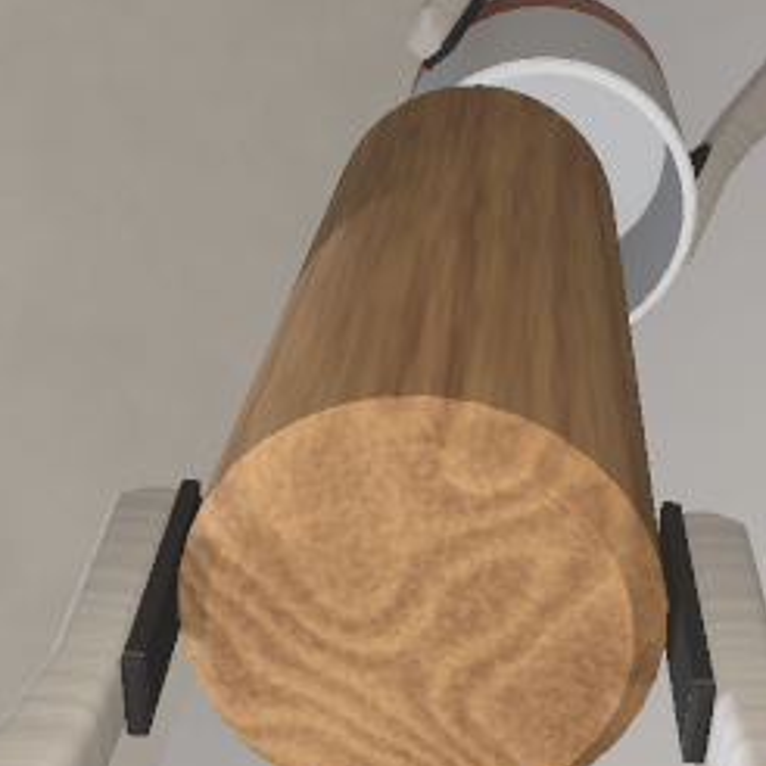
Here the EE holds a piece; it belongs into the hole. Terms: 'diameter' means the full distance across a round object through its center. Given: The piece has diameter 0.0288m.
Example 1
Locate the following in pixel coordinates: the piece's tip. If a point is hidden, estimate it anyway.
[474, 221]

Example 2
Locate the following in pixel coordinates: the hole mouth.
[541, 215]

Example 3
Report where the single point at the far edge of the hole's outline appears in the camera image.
[537, 344]

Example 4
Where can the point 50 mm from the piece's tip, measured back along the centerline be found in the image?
[447, 418]

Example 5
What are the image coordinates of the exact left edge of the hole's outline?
[401, 213]

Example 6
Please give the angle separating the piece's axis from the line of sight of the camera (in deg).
17.1 degrees

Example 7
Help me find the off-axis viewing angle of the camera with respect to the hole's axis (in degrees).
18.9 degrees

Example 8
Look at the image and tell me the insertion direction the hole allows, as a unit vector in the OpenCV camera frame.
[0.06, -0.49, 0.87]

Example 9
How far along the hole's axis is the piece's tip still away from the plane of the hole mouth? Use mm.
2 mm

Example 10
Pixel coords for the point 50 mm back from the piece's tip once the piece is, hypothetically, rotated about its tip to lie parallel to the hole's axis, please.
[457, 441]

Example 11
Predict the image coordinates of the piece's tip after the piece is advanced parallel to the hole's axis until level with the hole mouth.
[474, 213]

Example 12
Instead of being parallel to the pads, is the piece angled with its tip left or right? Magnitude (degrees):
Right, 1.7 degrees

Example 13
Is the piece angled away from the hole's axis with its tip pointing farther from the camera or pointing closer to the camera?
Farther

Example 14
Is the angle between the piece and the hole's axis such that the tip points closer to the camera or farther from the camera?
Farther

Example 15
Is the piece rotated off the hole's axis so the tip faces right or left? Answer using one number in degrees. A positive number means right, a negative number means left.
0.8

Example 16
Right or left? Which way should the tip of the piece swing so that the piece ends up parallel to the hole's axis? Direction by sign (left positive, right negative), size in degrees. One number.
0.8
